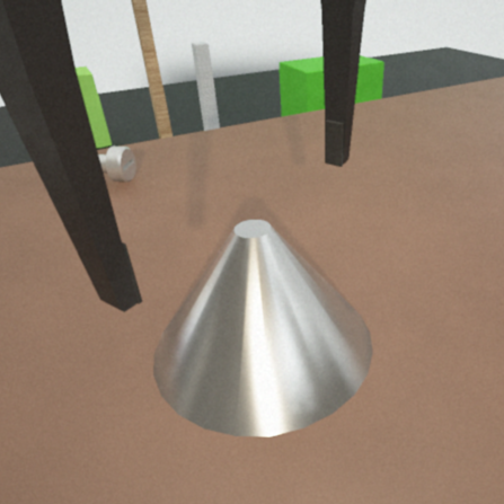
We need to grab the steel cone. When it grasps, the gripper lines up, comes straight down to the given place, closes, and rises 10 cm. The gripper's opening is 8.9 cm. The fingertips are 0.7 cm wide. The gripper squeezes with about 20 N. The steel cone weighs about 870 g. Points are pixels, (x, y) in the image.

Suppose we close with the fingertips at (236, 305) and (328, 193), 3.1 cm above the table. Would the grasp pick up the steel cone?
No
